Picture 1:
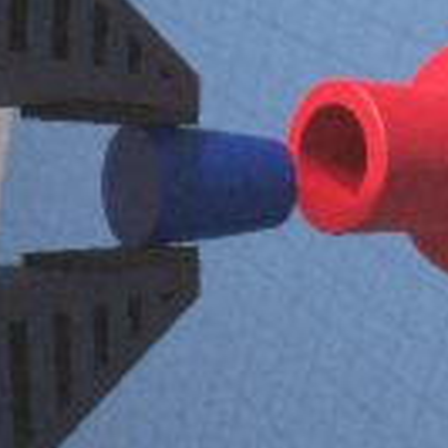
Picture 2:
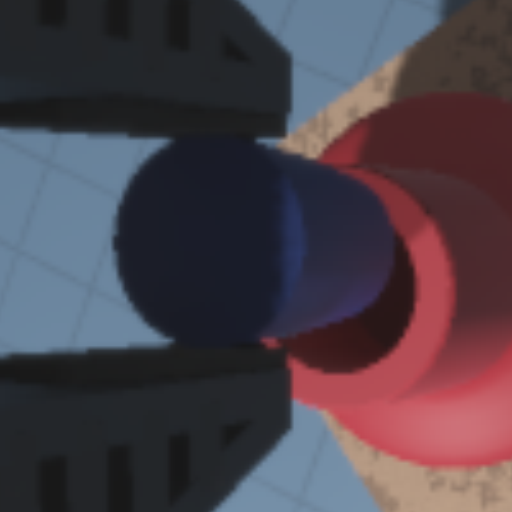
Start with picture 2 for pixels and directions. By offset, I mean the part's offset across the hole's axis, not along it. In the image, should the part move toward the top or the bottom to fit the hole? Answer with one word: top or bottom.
bottom
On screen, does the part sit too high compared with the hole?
Yes
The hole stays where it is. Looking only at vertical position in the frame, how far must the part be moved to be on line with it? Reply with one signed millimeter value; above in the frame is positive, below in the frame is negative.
-4 mm
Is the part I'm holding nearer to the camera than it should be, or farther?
It's nearer than it should be.
